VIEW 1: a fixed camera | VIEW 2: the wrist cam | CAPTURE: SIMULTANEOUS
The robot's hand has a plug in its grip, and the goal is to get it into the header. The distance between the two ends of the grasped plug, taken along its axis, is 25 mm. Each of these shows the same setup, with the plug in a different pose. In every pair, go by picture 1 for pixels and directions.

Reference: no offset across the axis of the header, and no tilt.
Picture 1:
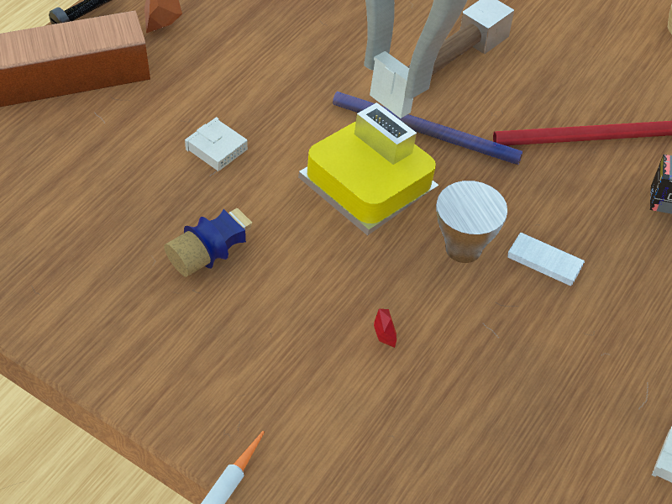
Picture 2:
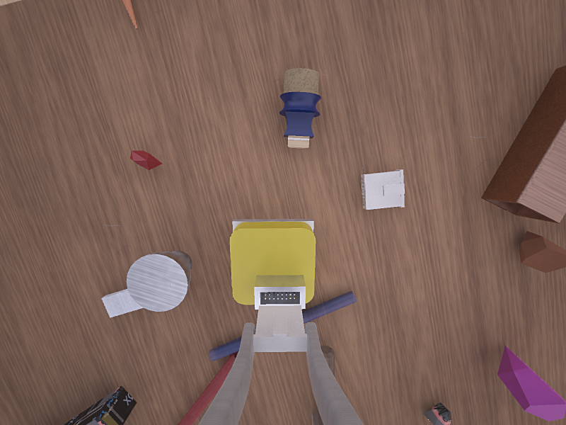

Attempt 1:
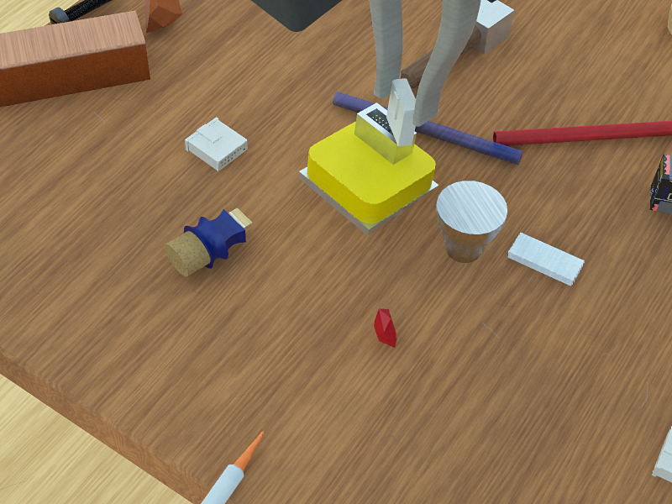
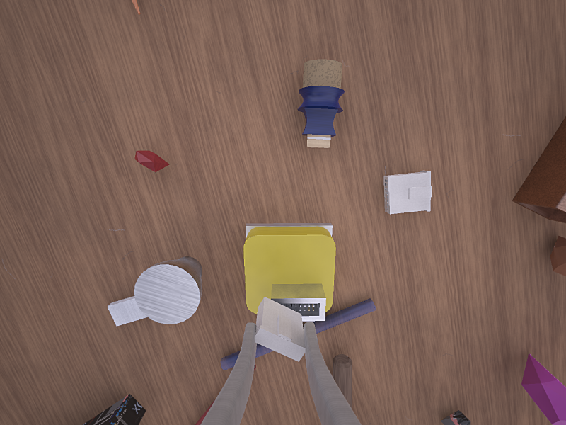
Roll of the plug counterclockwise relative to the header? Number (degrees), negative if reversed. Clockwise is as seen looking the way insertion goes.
-29
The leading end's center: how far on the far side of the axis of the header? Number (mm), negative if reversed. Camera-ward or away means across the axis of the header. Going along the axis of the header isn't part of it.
-8
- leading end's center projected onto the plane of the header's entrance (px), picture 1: [398, 134]
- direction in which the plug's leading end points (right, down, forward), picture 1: [-0.09, 0.66, 0.74]

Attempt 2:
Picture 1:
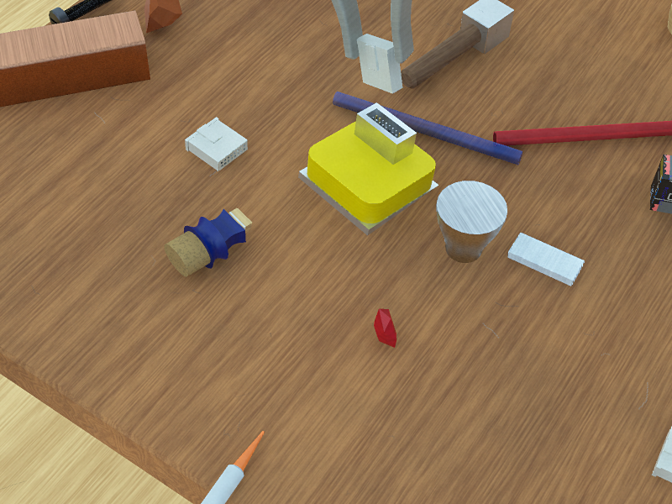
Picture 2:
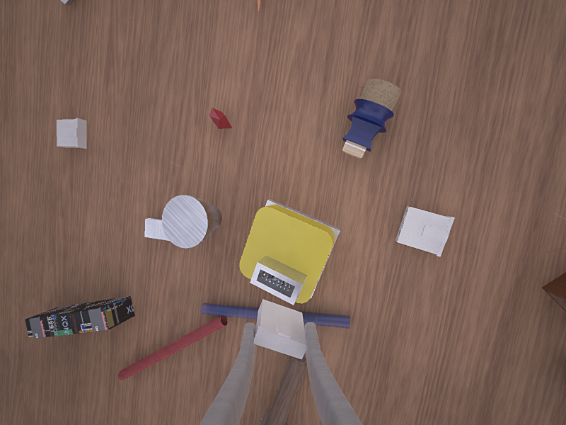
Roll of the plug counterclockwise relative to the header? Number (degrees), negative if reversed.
-2
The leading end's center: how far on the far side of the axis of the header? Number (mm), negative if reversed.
11
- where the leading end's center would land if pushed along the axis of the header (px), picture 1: [378, 108]
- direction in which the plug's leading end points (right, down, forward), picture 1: [0.15, 0.81, 0.57]
